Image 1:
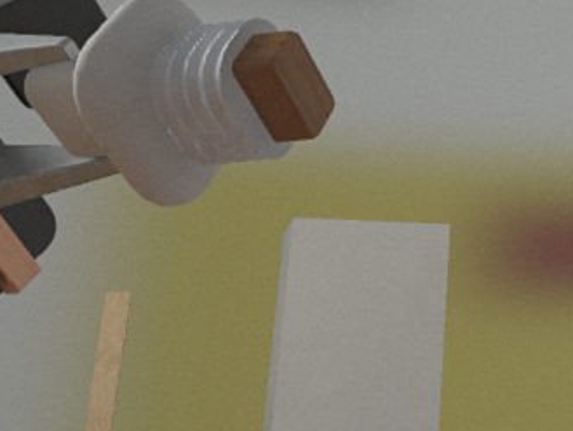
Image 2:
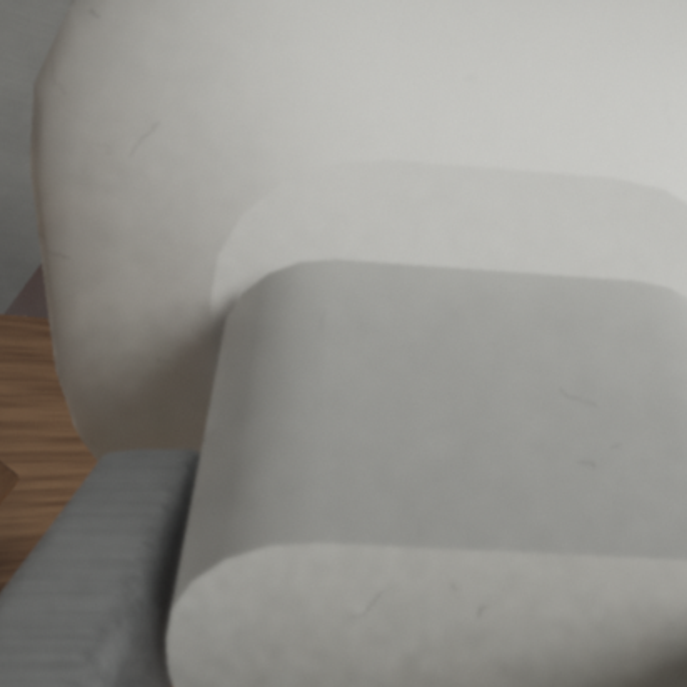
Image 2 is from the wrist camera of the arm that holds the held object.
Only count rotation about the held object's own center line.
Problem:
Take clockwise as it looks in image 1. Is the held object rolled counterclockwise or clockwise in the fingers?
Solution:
counterclockwise

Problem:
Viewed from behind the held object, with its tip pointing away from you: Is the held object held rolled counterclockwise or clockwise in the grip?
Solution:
clockwise

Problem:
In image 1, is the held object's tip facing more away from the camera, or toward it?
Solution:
toward

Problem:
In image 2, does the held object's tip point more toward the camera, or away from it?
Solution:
away

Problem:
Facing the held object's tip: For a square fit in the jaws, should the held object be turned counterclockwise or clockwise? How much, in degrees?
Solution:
7° clockwise

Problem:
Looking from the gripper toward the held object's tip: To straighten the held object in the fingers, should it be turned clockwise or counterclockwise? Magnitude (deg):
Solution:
7° counterclockwise
